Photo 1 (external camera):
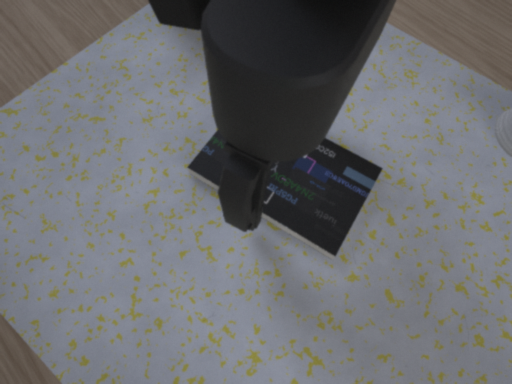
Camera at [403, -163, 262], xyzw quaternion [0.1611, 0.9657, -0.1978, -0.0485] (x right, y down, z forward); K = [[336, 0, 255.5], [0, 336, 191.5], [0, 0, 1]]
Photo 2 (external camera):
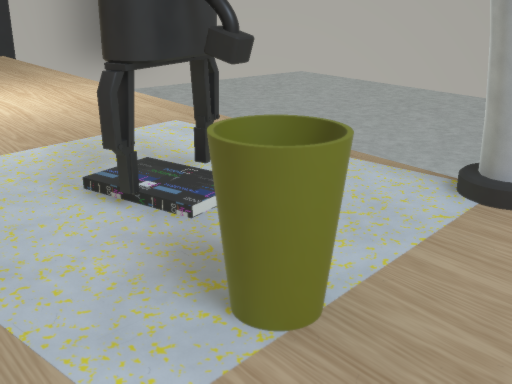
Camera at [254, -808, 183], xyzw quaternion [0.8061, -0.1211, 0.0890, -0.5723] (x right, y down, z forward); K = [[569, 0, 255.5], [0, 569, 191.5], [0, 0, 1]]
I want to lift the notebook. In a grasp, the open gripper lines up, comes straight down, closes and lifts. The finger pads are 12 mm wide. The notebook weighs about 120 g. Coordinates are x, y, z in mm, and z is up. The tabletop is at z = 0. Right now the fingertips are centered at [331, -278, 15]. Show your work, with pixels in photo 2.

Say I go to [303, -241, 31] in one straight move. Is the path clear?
Path of the gripper's tip: [169, 175] to [134, 152]
Height above the table: 15 mm to 31 mm
Nothing is in the way.
Answer: Yes.
